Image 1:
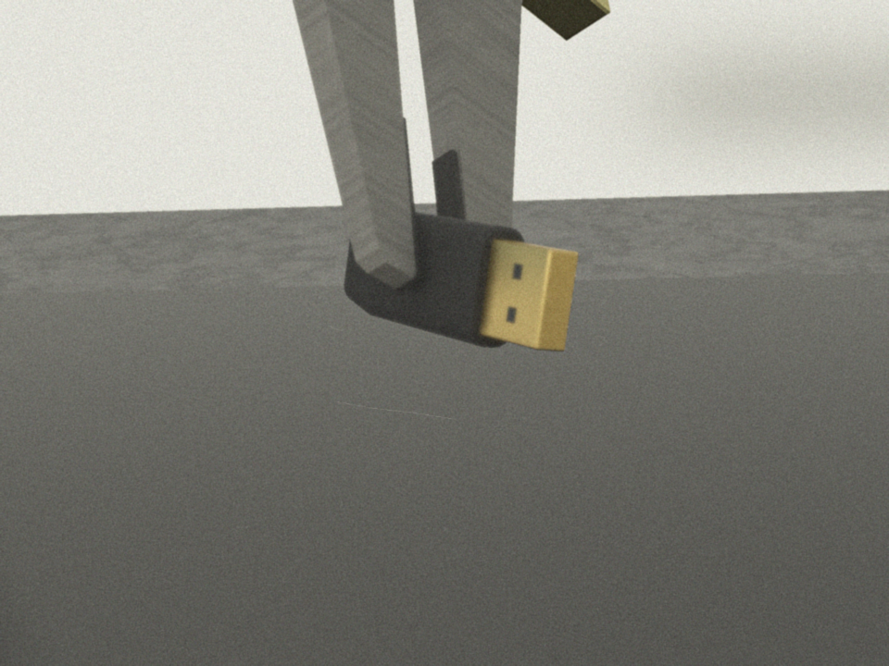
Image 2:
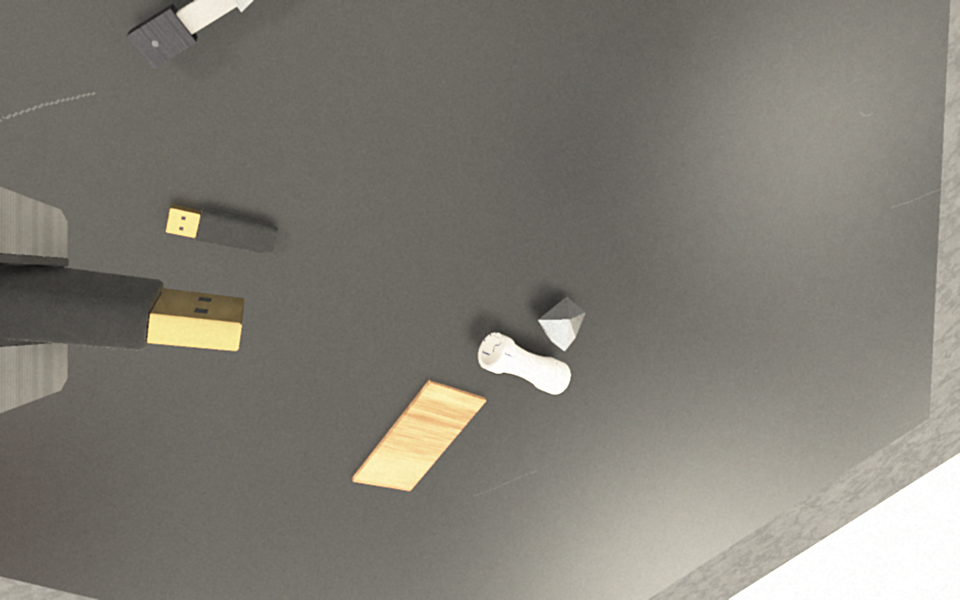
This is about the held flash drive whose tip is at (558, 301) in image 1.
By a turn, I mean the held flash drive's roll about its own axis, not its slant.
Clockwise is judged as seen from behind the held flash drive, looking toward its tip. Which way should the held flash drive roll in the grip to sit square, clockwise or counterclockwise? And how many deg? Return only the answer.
19° counterclockwise
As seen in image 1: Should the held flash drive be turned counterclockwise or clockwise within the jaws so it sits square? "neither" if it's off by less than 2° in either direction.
clockwise
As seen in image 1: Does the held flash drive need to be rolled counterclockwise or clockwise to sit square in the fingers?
clockwise
